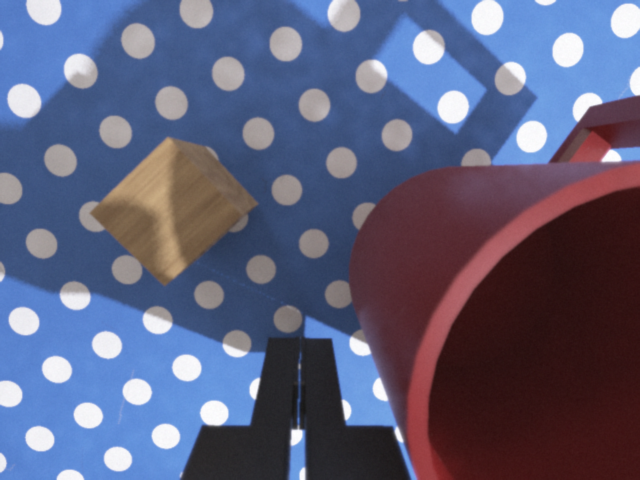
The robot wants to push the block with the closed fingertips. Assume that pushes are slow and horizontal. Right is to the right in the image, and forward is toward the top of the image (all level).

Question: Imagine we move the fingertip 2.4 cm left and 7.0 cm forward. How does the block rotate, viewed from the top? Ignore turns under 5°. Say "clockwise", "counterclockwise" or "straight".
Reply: counterclockwise
